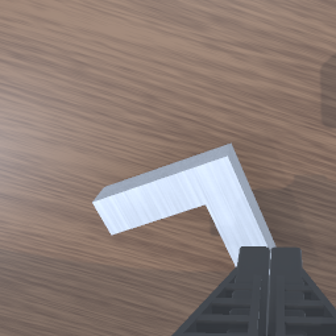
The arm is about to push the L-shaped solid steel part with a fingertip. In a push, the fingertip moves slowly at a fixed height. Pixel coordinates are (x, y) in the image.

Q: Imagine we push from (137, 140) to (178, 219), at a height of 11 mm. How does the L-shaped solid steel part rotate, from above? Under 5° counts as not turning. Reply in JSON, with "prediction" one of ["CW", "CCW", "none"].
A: {"prediction": "CCW"}
